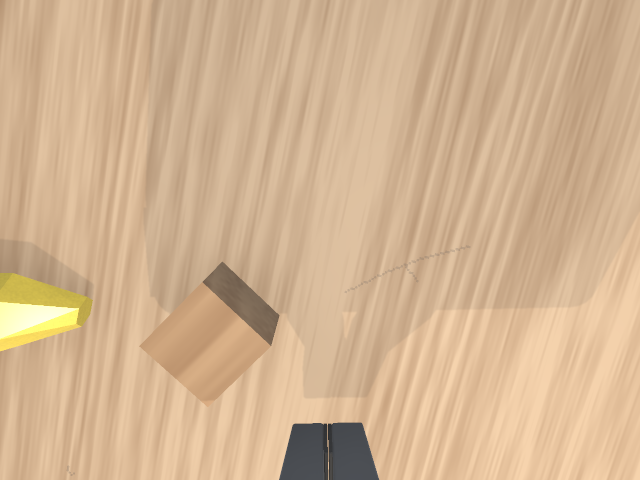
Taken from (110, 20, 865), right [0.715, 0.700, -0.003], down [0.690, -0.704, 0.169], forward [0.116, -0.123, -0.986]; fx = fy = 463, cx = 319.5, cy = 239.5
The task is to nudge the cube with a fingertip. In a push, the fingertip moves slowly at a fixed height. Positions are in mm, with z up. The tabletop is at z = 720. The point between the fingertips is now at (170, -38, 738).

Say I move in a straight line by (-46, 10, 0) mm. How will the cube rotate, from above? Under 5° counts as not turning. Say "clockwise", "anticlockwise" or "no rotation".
anticlockwise

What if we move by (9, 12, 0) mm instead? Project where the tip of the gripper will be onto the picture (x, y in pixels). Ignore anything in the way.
(376, 435)

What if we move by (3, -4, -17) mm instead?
(324, 423)

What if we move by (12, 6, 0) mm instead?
(370, 453)

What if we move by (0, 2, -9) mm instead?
(331, 420)
